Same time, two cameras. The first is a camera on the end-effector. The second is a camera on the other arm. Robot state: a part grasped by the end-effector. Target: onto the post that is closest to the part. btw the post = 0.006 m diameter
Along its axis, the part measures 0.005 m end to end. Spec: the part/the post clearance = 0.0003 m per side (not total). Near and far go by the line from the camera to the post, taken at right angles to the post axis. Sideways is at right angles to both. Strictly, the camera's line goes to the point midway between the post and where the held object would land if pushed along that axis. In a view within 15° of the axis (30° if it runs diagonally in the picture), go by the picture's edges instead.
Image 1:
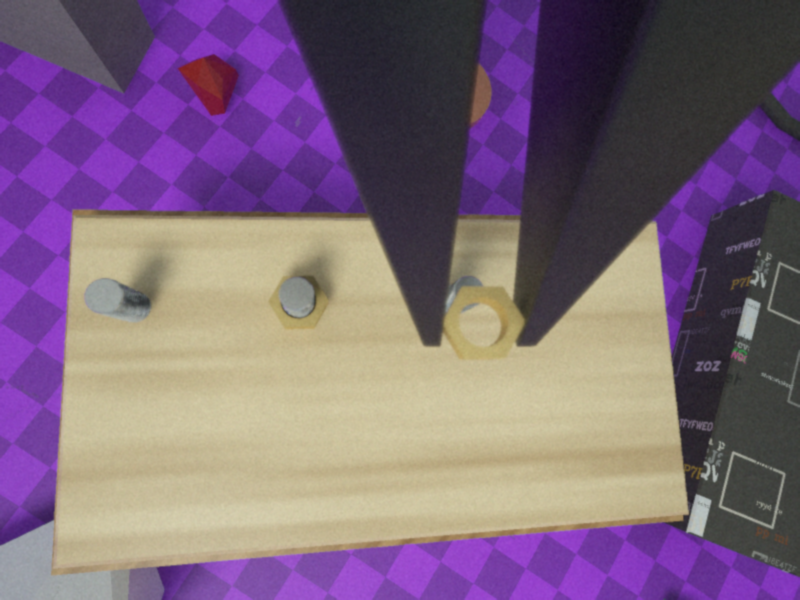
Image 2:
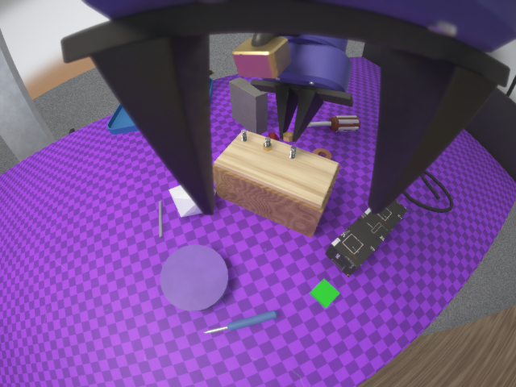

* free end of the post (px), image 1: [469, 291]
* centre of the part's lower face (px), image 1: [477, 325]
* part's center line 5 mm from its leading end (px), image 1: [483, 322]
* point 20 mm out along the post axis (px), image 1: [511, 268]
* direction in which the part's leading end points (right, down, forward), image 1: [0.00, 0.15, 0.99]
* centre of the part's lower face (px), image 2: [288, 138]
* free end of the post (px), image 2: [293, 147]
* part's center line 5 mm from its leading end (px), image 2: [288, 134]
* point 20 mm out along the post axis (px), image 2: [295, 132]
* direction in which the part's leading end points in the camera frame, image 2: [0.14, 0.65, 0.74]
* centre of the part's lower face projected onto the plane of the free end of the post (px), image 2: [287, 150]
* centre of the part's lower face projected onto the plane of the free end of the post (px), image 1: [449, 334]
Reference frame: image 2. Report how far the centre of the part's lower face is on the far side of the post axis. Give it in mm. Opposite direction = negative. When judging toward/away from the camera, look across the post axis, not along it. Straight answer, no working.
-5.9
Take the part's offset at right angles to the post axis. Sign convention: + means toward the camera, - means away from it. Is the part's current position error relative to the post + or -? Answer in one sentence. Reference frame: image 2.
The error is +.
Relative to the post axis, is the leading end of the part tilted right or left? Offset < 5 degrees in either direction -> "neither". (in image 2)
right
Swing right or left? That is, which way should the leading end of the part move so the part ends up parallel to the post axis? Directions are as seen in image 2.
left
